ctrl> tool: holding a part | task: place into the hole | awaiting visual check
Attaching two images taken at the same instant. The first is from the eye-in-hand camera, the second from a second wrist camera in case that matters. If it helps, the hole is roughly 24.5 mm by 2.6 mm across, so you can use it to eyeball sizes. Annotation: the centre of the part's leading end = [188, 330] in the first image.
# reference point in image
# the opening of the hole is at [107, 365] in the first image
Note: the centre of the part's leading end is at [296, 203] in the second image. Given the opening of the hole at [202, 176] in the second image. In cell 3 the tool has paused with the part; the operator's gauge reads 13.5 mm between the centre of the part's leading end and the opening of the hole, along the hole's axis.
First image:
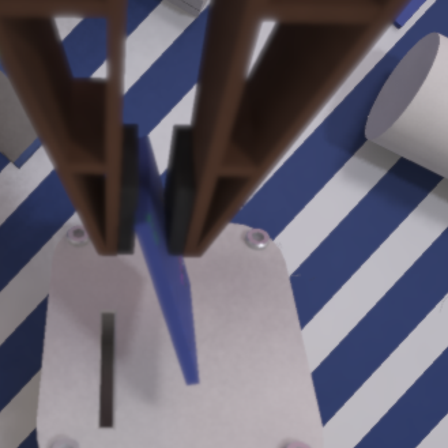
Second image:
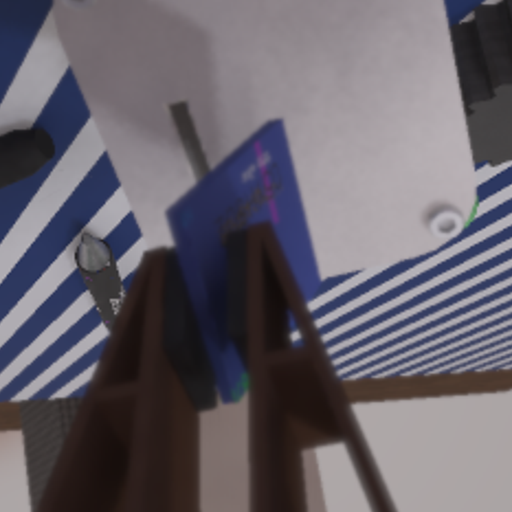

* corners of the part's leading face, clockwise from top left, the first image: [179, 286], [190, 284], [199, 384], [186, 386]
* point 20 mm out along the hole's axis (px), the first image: [108, 304]
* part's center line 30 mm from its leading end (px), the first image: [145, 187]
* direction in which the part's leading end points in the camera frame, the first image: [0.28, 0.77, 0.58]
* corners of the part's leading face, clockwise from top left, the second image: [268, 119], [283, 117], [322, 282], [308, 283]
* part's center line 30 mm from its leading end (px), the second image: [209, 303]
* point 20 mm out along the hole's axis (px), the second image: [194, 250]
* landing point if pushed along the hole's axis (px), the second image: [294, 156]
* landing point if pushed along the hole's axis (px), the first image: [180, 369]
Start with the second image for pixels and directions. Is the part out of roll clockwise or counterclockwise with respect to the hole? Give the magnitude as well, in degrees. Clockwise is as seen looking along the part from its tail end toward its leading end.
0.0 degrees
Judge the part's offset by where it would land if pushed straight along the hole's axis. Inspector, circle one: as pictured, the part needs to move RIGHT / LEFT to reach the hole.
Left
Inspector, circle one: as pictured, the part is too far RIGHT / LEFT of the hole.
Right
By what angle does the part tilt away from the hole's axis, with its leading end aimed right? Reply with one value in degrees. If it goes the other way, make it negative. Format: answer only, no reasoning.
20.4
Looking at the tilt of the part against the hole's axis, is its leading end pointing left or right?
right
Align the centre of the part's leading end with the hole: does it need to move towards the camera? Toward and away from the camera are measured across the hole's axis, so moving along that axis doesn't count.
no
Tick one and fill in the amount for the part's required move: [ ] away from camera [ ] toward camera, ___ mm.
Away from camera, 3.9 mm
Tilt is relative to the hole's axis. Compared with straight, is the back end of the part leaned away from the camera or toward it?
Toward the camera
